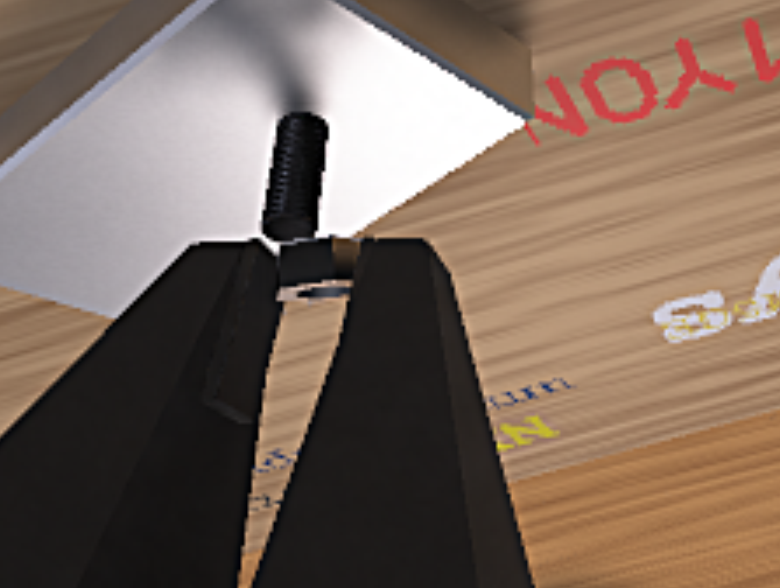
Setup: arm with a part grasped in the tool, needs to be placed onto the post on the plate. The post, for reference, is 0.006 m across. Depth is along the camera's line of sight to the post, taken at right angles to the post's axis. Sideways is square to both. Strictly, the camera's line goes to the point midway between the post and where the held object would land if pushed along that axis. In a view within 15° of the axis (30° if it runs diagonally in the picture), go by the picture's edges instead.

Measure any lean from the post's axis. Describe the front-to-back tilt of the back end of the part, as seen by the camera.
Leaning away from the camera
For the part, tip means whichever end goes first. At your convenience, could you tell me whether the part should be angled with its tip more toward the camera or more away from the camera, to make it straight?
Away
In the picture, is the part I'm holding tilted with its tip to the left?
Yes
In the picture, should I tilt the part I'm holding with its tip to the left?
No
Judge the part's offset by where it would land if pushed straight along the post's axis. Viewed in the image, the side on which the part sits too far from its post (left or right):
Right
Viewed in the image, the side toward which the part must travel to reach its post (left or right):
Left
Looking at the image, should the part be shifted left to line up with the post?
Yes
